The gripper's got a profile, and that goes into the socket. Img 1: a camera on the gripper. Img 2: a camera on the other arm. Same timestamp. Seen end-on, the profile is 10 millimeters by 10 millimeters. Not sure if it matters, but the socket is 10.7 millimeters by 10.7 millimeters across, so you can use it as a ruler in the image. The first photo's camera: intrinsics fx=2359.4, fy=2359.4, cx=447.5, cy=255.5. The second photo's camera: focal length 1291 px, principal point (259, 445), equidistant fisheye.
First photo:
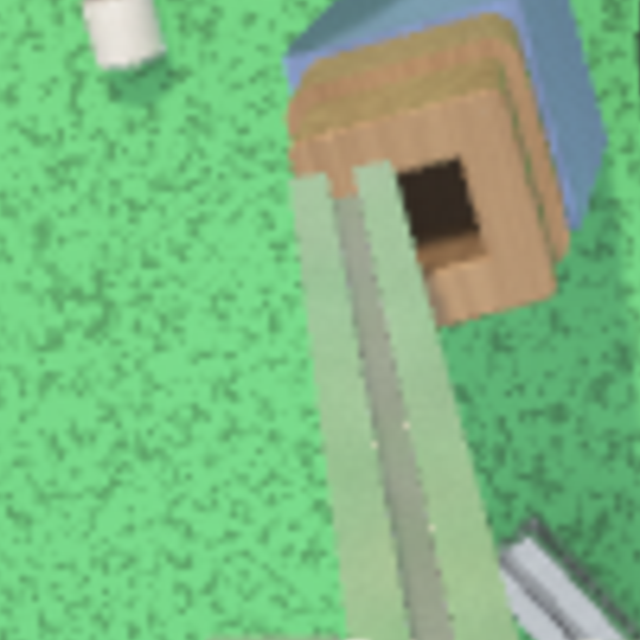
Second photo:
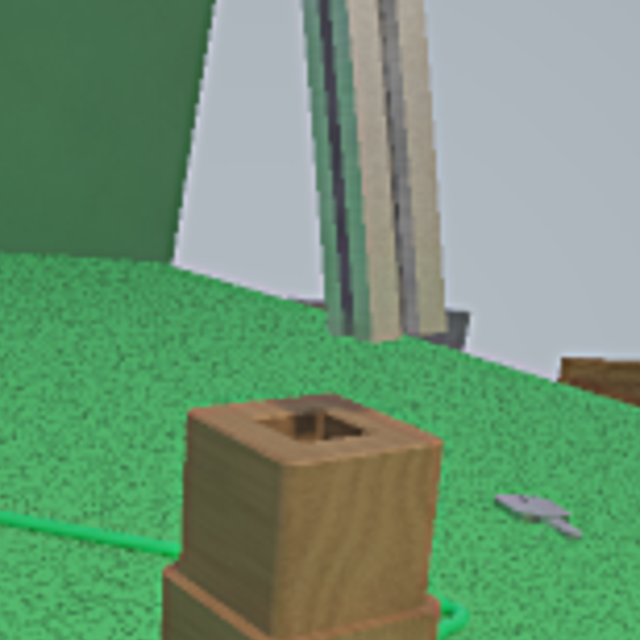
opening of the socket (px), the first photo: (423, 222)
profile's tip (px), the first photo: (348, 218)
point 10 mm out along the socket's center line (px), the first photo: (420, 245)
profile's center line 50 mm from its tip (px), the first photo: (389, 425)
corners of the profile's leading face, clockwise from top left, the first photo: (288, 179), (390, 160), (407, 255), (307, 274)
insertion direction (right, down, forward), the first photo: [0.02, -0.24, 0.97]
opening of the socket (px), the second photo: (313, 424)
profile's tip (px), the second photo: (386, 332)
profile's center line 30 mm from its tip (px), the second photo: (367, 72)
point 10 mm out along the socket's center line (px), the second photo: (320, 341)
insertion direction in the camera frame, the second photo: [-0.06, 0.95, 0.29]
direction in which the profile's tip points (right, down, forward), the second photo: [0.08, 0.97, 0.24]
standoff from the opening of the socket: 11.7 mm
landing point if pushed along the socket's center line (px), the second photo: (377, 430)
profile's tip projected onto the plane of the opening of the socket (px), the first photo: (355, 192)
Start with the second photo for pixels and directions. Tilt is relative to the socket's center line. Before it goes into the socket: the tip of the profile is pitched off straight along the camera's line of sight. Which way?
Toward the lens
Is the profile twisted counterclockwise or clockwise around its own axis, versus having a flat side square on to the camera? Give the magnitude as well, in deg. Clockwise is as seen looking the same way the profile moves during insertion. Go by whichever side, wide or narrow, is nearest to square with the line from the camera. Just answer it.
counterclockwise, 32 degrees
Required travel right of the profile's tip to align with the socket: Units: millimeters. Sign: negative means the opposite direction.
-7.6
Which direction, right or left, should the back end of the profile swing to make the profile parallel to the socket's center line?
right
